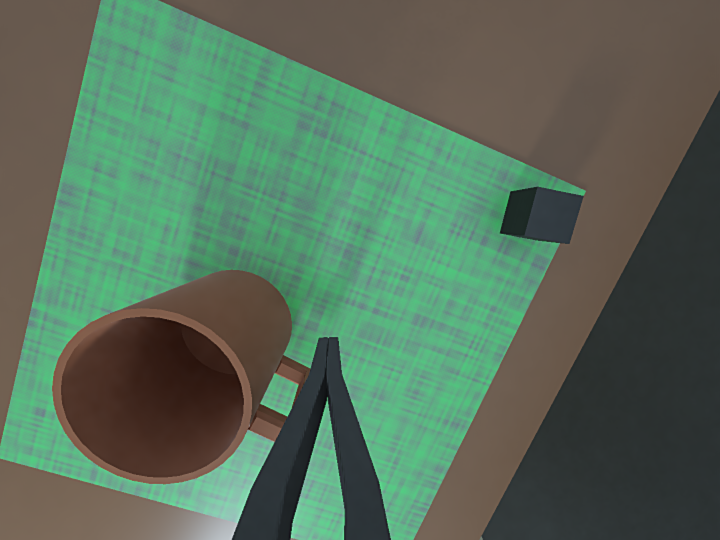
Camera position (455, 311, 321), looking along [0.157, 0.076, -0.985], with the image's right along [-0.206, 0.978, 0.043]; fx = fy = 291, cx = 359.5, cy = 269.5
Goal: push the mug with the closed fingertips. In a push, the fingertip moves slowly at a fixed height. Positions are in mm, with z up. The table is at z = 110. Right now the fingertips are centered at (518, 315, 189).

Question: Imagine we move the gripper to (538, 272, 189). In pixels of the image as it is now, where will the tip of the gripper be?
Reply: (233, 374)

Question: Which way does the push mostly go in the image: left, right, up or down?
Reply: left

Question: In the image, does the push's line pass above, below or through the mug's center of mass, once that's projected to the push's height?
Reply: Through it

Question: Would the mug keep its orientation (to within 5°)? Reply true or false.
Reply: true

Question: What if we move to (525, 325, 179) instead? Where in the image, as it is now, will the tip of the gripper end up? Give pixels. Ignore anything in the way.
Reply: (346, 358)

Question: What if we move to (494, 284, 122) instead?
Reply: (297, 267)
